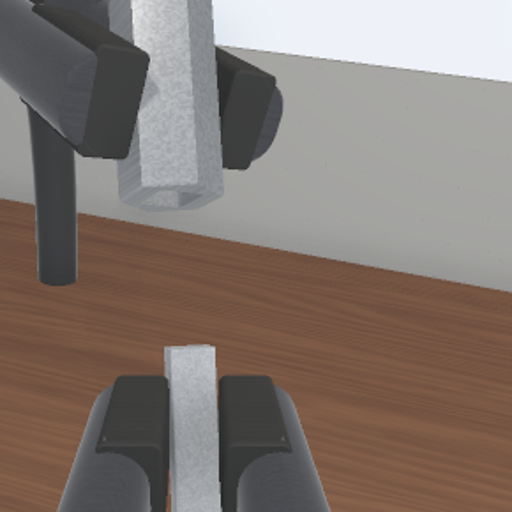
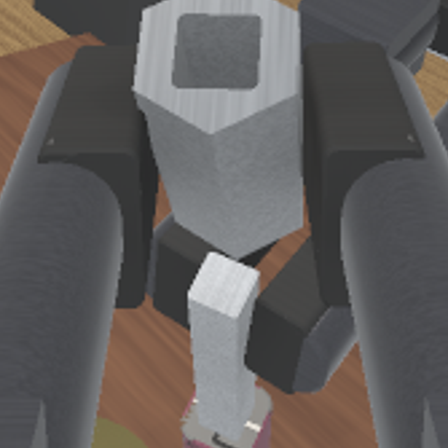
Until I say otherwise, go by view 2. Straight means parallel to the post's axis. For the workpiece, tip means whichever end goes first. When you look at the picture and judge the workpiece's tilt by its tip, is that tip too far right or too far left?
The tip is too far right.
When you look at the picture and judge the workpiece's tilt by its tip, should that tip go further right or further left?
The tip should go further left.
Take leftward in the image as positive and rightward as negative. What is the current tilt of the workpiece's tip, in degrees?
-4°
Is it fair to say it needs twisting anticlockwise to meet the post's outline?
No
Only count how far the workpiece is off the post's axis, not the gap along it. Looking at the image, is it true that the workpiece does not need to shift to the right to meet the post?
Yes
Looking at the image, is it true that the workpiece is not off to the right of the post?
No
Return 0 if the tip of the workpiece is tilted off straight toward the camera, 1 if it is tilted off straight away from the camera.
1
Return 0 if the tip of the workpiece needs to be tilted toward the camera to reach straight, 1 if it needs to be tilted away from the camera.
0
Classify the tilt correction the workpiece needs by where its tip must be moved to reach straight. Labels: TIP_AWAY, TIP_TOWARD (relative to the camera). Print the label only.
TIP_TOWARD
